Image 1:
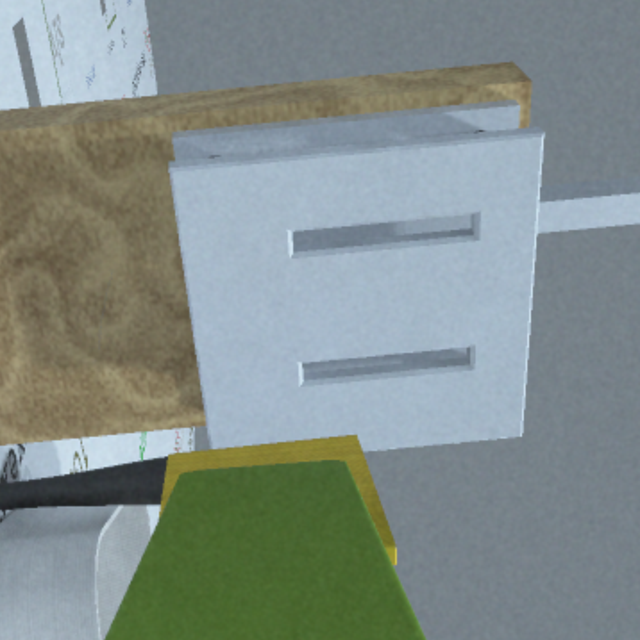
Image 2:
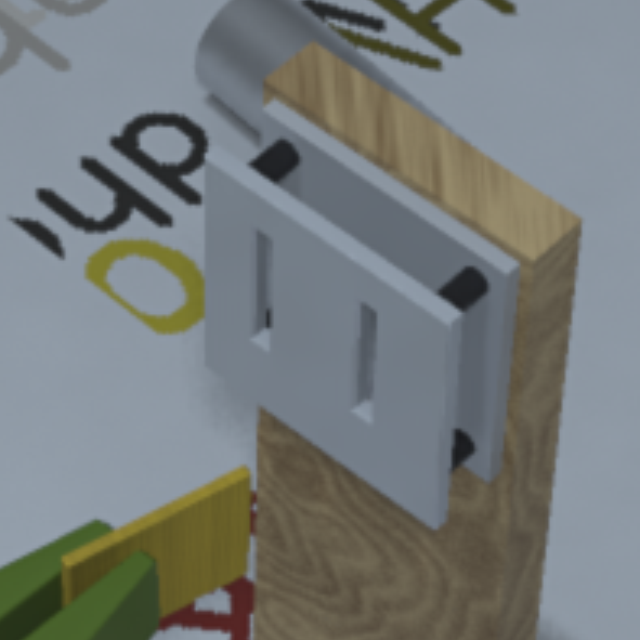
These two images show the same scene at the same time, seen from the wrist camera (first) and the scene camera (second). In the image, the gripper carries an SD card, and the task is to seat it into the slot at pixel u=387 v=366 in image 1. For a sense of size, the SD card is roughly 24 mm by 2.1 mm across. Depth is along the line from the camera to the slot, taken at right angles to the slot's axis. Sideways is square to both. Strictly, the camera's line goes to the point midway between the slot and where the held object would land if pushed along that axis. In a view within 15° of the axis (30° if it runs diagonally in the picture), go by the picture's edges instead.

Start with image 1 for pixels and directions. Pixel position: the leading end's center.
[263, 451]
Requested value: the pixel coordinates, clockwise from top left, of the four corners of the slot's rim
[302, 365], [471, 349], [470, 366], [303, 382]
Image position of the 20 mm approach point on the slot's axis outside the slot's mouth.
[408, 442]
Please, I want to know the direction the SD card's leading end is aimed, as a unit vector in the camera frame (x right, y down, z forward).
[-0.06, -0.35, 0.93]
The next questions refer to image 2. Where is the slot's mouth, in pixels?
[363, 362]
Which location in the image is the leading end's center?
[247, 518]
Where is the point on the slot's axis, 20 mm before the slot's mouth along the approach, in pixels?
[273, 439]
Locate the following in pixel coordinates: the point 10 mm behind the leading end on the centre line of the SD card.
[191, 547]
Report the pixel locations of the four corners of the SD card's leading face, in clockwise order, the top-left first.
[244, 464], [252, 473], [249, 572], [241, 562]
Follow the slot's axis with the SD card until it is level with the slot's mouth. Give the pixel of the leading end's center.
[347, 432]
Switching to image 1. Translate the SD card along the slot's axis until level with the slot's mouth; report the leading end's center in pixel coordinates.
[257, 363]
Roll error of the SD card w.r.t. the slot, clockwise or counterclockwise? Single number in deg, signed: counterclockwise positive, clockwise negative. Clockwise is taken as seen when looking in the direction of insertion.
0
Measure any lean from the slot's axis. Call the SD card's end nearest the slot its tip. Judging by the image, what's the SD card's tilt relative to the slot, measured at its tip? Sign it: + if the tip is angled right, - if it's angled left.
-2°
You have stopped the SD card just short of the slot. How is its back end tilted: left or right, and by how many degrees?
Right, 2°
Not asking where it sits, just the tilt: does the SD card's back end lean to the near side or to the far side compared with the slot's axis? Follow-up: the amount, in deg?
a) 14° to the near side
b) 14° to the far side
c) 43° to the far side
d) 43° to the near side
a
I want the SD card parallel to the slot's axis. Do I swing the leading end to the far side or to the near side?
Near side
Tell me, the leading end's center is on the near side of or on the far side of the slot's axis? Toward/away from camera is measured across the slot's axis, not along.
Near side
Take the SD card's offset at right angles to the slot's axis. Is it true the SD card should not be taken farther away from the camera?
No
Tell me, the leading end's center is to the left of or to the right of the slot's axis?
Left
